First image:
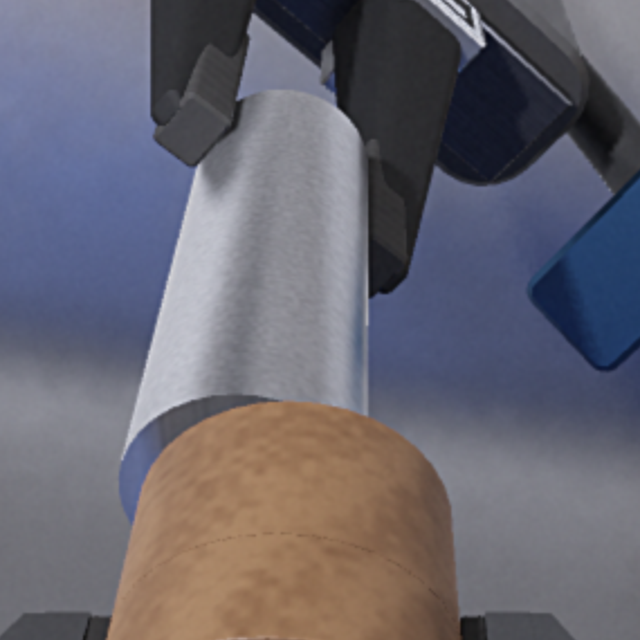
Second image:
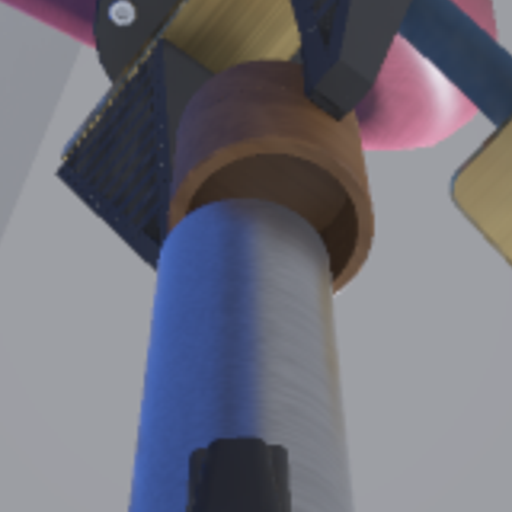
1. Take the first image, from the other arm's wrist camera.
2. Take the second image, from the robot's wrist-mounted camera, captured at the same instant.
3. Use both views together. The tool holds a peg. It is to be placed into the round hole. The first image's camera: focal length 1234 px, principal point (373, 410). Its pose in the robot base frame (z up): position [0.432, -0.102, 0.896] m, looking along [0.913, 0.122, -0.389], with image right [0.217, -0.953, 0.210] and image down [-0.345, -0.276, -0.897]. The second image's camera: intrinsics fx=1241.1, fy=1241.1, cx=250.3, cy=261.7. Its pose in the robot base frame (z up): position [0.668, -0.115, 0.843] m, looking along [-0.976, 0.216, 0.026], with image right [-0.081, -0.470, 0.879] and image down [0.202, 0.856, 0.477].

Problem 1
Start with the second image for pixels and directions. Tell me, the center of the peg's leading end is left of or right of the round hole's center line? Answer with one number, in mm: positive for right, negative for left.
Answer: -3
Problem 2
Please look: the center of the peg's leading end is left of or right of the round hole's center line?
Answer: left
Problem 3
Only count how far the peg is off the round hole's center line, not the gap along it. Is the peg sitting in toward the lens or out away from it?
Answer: out
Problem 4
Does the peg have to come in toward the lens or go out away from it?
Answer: in
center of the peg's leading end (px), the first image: (242, 493)
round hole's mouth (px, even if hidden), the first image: (295, 523)
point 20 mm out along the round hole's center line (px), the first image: (306, 380)
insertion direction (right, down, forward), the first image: [0.00, 0.60, -0.80]
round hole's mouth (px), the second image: (271, 231)
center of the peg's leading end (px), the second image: (244, 273)
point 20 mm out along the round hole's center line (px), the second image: (273, 324)
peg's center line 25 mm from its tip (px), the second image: (242, 402)
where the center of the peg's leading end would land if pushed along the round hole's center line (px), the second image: (244, 255)
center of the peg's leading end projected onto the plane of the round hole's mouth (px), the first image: (238, 528)
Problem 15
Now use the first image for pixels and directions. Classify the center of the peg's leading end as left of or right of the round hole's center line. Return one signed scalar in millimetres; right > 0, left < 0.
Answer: -5
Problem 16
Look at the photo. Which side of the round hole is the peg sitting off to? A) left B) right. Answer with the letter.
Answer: A
